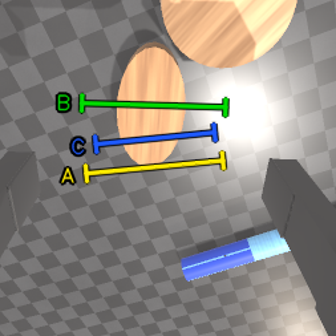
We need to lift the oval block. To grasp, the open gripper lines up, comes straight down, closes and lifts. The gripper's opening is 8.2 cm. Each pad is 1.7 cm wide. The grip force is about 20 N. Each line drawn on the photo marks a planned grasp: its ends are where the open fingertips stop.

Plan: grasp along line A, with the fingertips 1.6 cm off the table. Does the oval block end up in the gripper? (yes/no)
no
